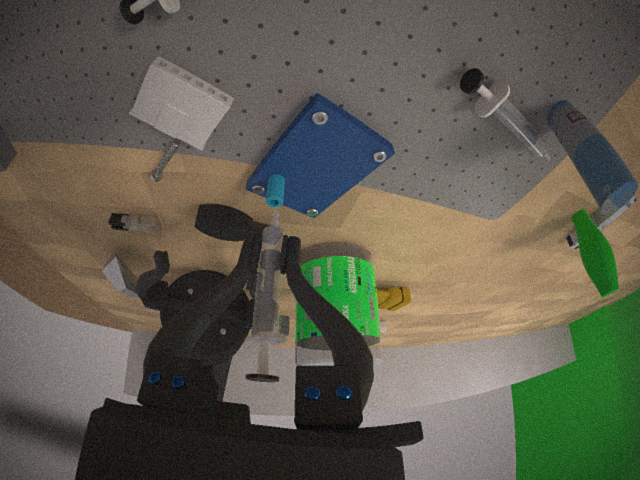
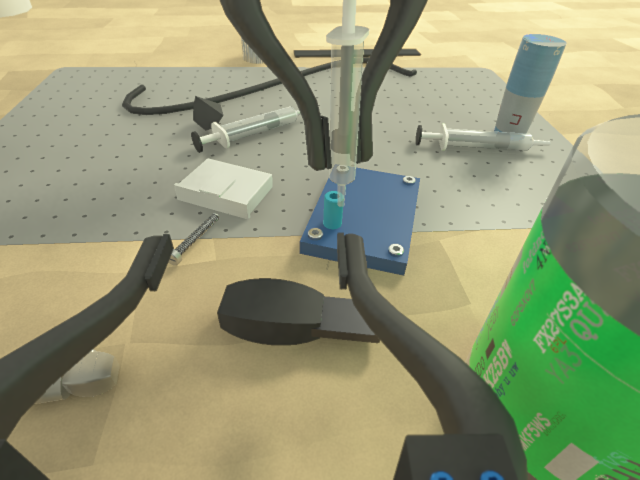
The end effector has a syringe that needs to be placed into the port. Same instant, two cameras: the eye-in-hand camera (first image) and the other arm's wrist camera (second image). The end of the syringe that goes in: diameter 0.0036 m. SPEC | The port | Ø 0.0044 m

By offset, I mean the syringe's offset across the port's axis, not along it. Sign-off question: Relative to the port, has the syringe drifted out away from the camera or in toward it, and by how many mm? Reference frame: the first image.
Out away from the camera, 6.7 mm
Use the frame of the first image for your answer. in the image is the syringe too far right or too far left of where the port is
too far right
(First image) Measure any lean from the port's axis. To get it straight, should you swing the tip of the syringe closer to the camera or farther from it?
closer
